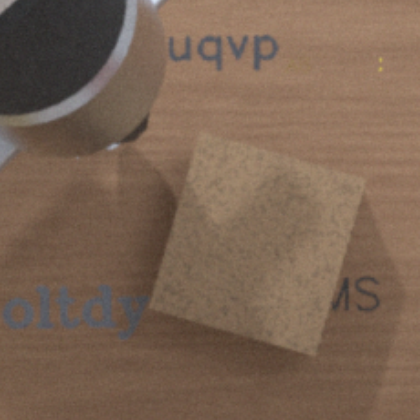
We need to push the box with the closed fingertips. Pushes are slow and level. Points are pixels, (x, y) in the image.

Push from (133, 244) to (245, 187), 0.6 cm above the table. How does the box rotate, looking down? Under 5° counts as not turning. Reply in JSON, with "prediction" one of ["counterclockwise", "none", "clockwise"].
{"prediction": "clockwise"}
